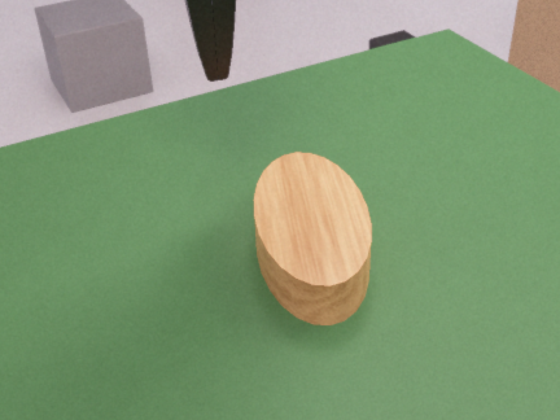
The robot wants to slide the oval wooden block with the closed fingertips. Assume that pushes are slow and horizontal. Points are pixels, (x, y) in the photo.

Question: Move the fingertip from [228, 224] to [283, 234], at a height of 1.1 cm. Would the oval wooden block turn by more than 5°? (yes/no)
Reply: no
